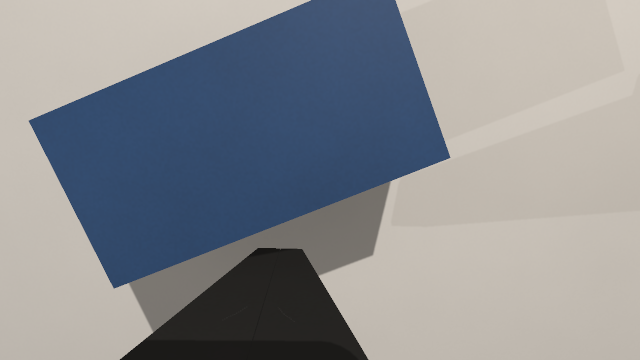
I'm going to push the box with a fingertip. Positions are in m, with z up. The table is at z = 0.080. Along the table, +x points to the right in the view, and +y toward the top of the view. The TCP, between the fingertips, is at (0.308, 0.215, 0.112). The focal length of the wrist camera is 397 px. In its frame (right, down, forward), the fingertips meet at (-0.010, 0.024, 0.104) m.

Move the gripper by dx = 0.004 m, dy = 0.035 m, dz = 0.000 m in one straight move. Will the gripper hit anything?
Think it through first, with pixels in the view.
Path of the gripper's tip: (280, 272) to (294, 138)
Height above the table: 0.032 m to 0.032 m
After 0.007 m, a finger hits the box at (226, 243).
Answer: Yes
